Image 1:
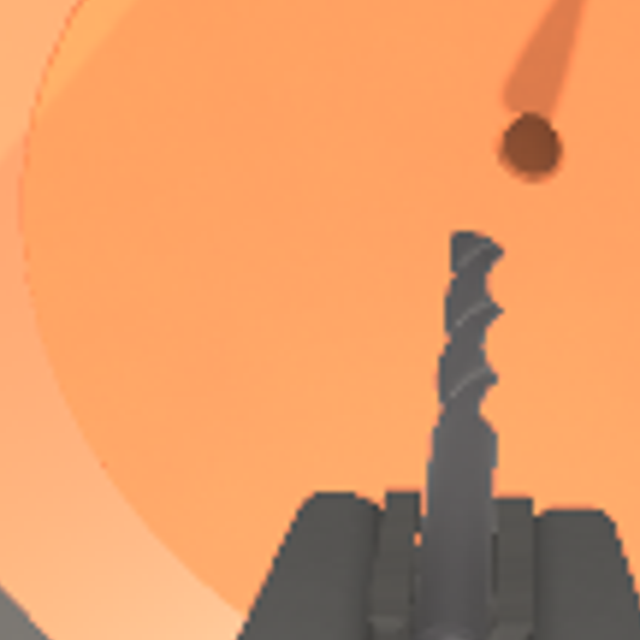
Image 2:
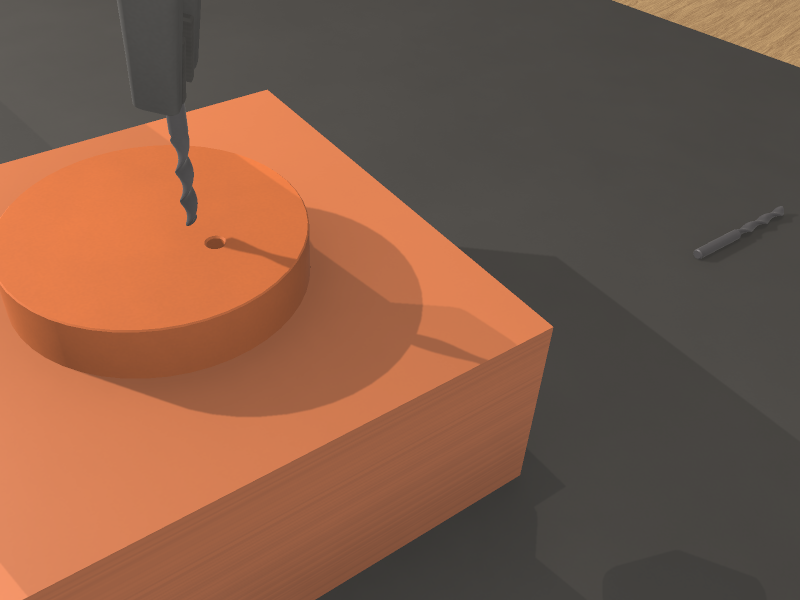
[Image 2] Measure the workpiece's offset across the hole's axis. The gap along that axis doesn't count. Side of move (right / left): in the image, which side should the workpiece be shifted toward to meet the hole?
Right
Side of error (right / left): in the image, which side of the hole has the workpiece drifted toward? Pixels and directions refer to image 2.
Left
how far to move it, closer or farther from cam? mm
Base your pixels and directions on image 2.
closer, 5 mm
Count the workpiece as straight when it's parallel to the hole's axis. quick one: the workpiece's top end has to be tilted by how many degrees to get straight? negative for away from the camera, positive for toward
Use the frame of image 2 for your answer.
-16°
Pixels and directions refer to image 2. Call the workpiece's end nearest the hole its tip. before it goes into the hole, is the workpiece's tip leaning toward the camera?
no
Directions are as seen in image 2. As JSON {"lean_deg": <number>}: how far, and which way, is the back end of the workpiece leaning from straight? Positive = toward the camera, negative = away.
{"lean_deg": 16}
